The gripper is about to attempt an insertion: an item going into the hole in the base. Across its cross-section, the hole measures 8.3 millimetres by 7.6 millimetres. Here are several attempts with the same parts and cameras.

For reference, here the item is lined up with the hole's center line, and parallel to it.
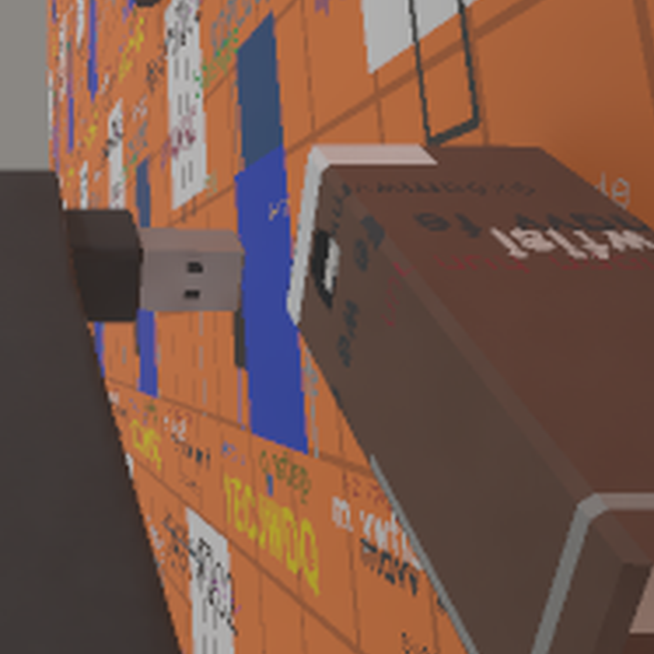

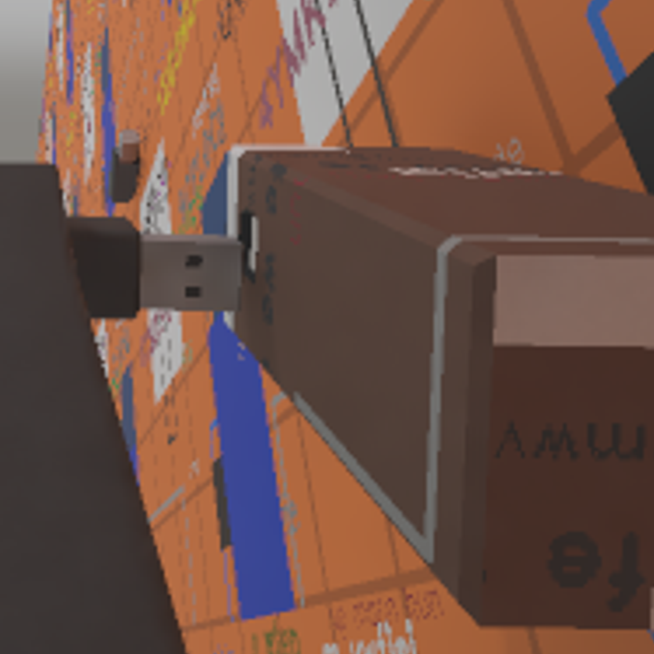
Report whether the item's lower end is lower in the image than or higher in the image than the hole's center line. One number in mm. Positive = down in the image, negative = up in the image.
+3
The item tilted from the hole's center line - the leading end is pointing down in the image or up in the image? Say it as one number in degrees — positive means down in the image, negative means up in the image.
+1
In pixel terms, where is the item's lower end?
[234, 270]
